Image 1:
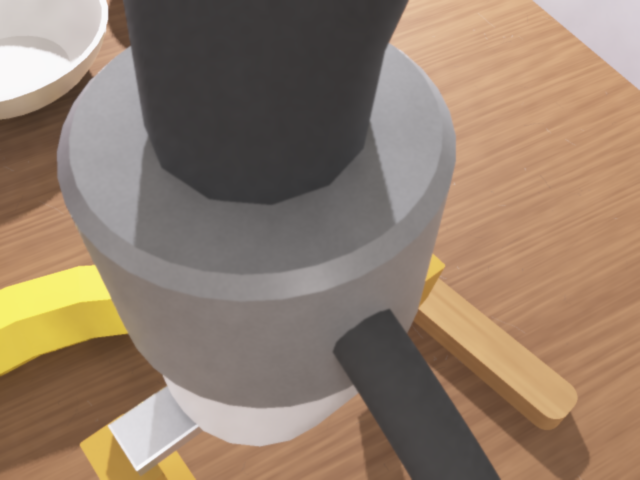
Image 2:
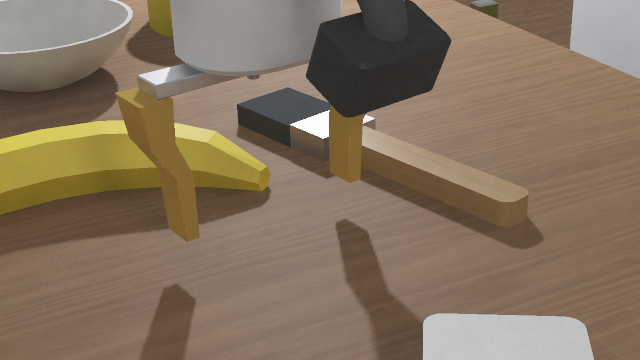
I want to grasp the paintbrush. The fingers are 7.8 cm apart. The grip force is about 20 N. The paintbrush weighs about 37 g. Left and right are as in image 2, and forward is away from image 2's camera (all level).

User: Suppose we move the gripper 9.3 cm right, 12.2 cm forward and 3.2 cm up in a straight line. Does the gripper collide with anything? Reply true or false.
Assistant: false
